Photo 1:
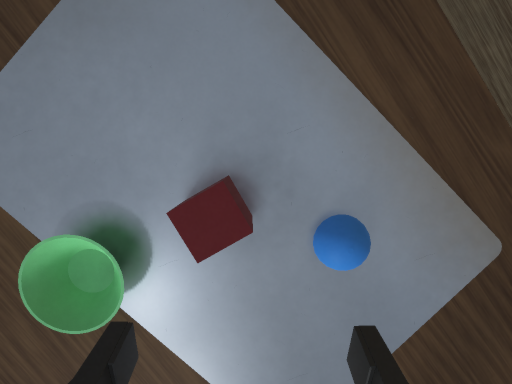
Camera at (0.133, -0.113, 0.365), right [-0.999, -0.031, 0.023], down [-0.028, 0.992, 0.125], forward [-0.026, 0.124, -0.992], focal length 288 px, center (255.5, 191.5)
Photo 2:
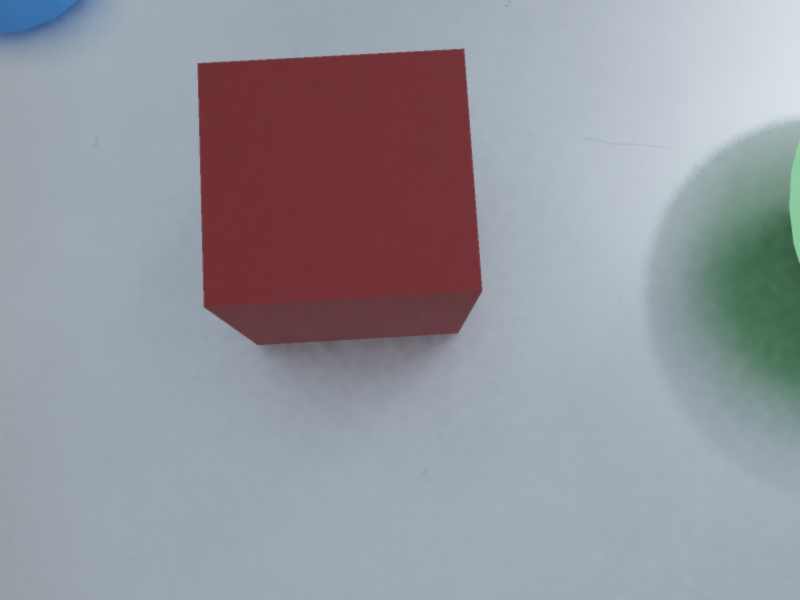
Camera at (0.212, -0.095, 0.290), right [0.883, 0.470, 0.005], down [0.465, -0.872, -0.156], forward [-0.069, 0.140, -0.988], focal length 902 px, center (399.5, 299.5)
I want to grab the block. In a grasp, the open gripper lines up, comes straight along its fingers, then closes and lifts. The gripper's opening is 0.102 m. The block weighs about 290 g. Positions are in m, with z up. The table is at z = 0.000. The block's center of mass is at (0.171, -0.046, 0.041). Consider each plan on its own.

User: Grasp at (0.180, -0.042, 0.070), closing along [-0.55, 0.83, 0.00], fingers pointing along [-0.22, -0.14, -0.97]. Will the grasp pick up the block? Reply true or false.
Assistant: true

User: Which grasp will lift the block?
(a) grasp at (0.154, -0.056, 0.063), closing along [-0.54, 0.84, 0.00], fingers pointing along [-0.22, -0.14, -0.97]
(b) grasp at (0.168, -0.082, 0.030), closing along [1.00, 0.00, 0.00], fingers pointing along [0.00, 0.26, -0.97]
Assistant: (a)

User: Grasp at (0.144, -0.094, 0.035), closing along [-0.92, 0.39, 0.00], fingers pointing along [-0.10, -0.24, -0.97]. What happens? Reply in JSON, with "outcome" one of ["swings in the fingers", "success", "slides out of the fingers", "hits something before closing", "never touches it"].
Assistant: {"outcome": "slides out of the fingers"}

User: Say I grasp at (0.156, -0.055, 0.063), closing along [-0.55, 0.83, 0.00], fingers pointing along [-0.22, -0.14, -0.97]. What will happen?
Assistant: It's held firmly, and lifts cleanly.

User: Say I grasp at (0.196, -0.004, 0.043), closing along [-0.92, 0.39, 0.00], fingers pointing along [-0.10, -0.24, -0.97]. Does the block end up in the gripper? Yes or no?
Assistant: No

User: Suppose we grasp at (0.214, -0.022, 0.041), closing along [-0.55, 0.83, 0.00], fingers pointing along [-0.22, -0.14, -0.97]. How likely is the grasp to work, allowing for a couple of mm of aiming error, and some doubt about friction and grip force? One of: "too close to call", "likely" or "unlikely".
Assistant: unlikely

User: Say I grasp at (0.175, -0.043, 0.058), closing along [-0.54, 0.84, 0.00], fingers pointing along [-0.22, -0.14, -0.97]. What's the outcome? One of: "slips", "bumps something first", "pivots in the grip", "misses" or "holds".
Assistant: holds

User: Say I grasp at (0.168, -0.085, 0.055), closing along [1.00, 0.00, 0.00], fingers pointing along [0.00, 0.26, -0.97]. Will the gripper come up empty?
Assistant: Yes.

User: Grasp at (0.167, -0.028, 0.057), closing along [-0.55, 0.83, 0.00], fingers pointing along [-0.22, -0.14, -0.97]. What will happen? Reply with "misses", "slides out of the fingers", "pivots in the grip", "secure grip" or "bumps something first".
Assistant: secure grip

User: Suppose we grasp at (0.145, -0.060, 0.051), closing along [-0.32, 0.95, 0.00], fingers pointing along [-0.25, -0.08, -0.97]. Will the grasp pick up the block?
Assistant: Yes
